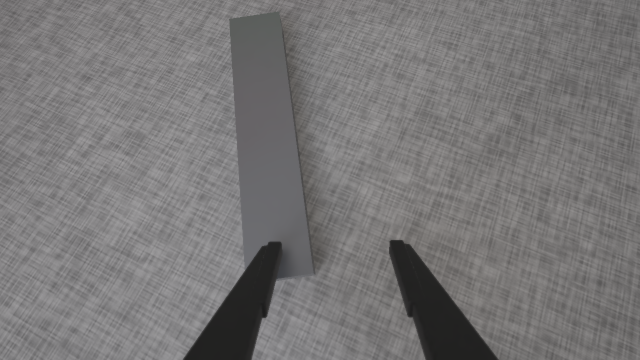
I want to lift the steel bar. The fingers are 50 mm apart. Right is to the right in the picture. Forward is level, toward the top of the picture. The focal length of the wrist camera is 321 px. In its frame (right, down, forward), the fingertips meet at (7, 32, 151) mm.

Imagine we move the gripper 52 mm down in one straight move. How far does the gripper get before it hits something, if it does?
About 6 mm

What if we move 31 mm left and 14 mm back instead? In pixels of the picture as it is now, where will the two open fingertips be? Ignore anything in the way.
(213, 278) and (321, 277)
